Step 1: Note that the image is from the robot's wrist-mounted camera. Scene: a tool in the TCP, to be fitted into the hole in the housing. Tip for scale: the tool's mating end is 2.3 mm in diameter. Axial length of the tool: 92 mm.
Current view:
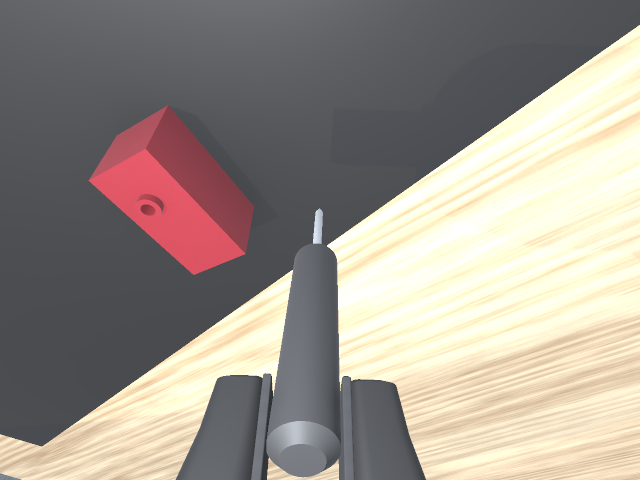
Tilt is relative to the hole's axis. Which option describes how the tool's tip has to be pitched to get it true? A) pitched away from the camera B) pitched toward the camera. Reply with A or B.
B
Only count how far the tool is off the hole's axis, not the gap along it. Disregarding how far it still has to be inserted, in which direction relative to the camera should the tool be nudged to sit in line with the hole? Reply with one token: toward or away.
away
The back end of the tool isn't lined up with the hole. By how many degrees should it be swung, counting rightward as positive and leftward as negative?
+6°
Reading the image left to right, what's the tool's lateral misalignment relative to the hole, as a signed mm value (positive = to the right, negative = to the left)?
+54 mm
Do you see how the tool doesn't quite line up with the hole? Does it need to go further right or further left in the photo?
It needs to go further left.
